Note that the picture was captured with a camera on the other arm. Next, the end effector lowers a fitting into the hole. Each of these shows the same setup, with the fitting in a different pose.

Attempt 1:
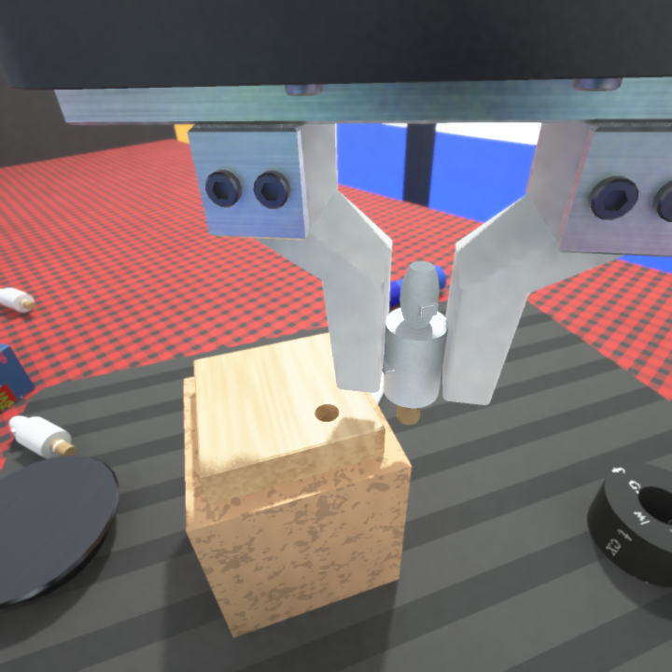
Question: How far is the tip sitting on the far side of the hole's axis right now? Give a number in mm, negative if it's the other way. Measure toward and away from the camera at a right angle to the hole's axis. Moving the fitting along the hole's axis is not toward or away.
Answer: -2.2
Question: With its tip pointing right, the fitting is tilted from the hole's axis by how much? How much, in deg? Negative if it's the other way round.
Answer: 0.0
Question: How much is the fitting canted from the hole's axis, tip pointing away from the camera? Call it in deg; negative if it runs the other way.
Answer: +0.1
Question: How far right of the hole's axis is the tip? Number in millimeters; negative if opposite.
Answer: +21.5
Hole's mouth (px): (326, 412)
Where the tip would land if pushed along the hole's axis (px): (407, 421)

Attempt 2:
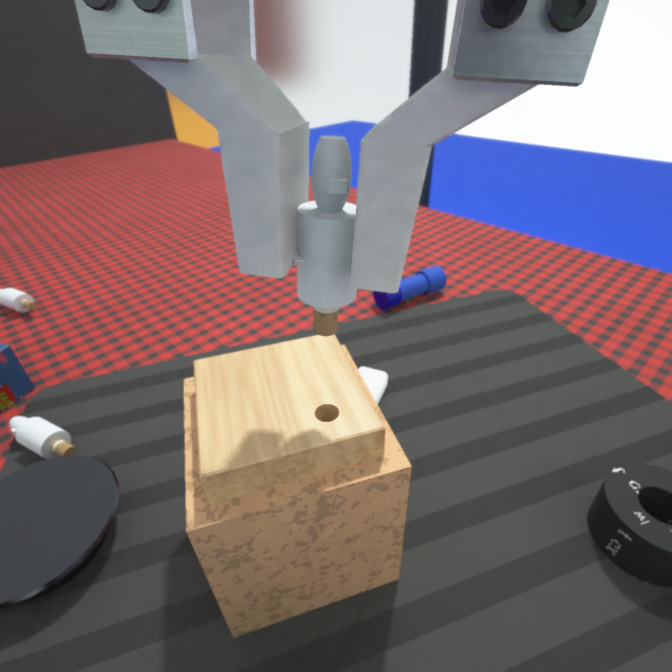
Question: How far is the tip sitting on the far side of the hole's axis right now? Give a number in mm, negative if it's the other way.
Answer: +4.2
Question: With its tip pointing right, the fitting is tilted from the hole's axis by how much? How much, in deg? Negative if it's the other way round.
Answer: -4.8
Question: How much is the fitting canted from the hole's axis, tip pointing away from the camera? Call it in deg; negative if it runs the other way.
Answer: -1.8
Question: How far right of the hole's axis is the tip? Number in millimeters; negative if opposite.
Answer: +0.9
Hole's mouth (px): (326, 412)
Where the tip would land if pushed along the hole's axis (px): (329, 401)

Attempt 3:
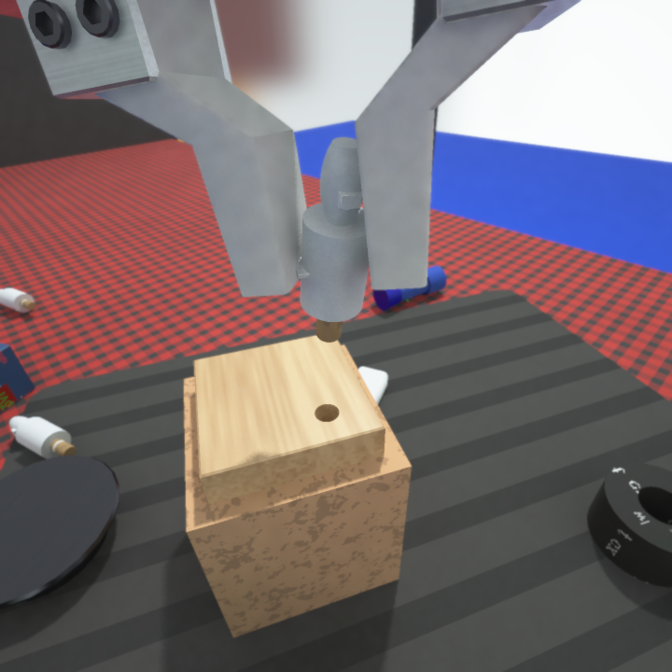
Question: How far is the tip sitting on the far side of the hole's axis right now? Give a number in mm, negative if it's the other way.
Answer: -0.6
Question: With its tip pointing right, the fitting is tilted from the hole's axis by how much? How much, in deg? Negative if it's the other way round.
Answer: -6.1
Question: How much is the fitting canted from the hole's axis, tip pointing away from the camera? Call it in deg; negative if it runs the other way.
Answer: +9.2
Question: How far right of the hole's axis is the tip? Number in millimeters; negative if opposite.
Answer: +1.5
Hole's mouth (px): (326, 412)
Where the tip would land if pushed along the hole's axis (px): (332, 413)
